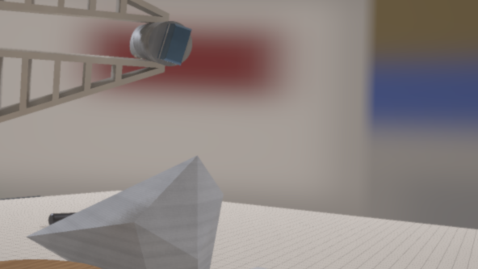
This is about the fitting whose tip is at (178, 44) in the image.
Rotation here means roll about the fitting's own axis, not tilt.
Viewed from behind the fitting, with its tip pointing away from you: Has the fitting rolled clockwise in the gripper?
No

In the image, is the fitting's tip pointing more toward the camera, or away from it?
Toward
